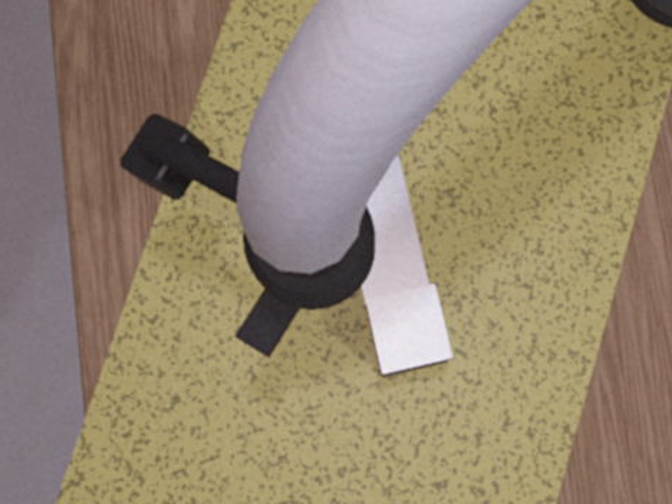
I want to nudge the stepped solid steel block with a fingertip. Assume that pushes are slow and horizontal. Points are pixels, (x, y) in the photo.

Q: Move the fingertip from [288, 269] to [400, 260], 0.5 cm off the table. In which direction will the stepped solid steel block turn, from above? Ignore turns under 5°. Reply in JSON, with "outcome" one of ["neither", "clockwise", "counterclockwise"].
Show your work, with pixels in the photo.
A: In the photo, it goes mostly right.
The center of mass is at [398, 296].
The push's line passes above the center of mass.
Pushing right, above the center of mass, turns it clockwise.
Answer: {"outcome": "clockwise"}
